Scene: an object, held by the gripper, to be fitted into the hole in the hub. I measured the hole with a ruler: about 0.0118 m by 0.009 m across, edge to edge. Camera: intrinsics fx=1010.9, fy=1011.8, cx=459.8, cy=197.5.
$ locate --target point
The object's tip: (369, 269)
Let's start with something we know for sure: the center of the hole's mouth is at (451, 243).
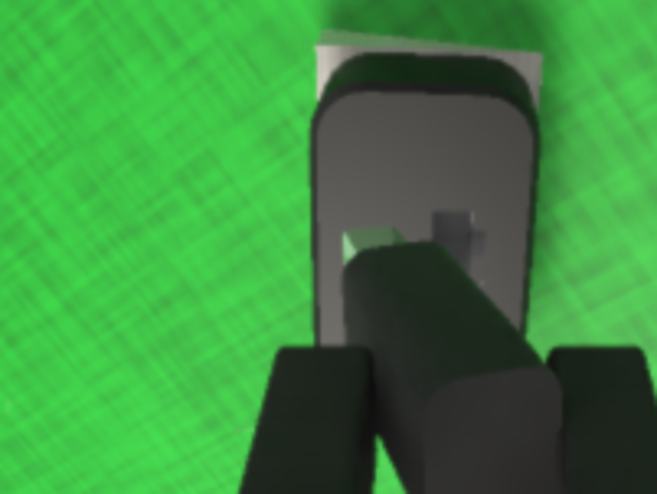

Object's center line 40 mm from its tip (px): (464, 414)
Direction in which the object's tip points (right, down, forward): [-0.31, -0.28, 0.91]
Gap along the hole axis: 34.2 mm
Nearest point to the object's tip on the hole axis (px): (450, 354)
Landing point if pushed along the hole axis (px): (386, 171)
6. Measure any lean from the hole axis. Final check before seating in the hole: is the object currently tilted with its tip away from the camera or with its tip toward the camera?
It is tilted with its tip 8° away from the camera.
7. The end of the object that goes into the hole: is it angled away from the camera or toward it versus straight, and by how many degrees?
Away from the camera, 8°
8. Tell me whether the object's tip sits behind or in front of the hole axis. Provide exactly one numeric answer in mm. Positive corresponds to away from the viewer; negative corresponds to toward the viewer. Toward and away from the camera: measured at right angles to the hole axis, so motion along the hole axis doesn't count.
-12.0
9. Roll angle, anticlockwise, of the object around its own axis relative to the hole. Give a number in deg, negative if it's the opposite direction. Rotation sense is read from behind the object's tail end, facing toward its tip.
2
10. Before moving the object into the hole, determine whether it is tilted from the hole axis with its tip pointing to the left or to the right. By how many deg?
Left, 17 degrees
